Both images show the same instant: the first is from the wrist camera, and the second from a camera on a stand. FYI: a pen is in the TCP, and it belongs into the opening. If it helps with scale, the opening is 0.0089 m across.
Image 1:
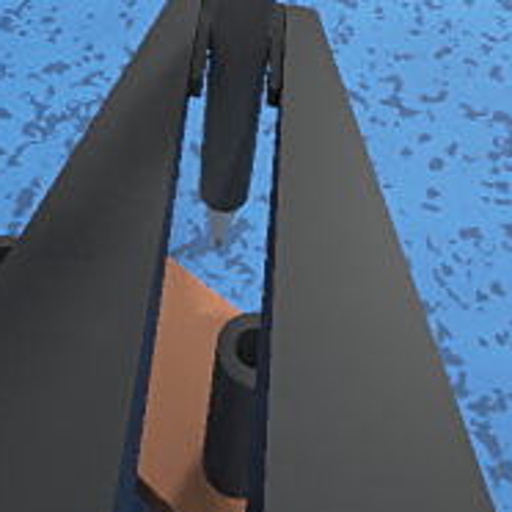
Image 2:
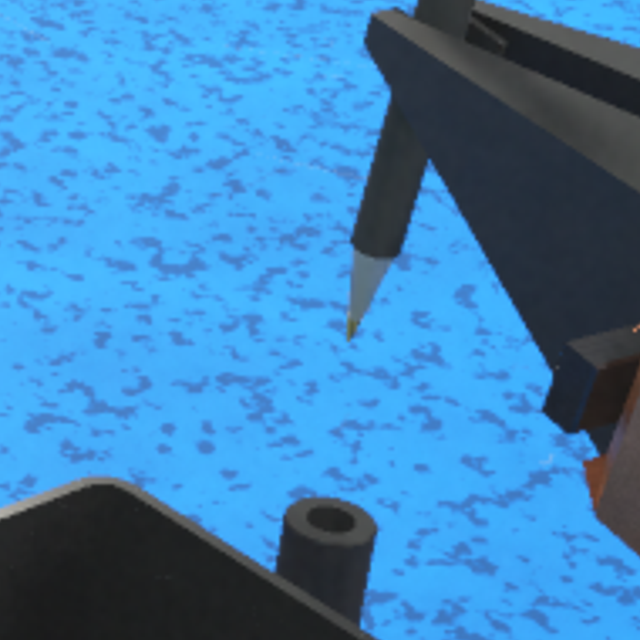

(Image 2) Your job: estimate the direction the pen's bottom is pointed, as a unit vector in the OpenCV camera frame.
[-0.15, 0.80, 0.58]
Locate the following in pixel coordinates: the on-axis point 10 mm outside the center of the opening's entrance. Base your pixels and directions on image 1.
(261, 319)
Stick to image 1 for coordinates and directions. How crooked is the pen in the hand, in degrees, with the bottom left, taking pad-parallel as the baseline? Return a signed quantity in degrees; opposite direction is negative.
0
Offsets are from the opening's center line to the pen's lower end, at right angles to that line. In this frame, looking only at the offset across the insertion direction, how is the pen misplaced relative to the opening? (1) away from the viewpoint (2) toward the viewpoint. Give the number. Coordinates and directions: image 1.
2
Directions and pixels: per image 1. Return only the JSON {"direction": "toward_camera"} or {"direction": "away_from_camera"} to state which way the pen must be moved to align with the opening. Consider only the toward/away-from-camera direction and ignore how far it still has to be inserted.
{"direction": "away_from_camera"}
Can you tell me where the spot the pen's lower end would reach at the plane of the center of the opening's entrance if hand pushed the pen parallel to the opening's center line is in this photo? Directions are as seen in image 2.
(311, 554)
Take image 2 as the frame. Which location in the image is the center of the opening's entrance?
(331, 519)
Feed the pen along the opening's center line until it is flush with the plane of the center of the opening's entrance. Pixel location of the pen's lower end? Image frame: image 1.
(202, 376)
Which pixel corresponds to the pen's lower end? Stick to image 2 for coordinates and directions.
(348, 340)
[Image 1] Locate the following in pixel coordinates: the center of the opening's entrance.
(256, 348)
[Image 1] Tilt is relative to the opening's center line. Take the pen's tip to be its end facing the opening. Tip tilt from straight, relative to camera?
8° away from the camera.
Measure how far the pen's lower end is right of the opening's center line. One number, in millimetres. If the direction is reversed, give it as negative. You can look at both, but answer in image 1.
-10.1
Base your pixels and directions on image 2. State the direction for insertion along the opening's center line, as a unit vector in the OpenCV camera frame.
[-0.08, 0.87, 0.48]
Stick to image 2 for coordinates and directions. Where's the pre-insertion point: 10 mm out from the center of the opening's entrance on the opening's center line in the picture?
(339, 470)
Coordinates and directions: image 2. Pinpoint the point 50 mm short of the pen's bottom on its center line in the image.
(425, 72)
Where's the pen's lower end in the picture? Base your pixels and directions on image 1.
(217, 246)
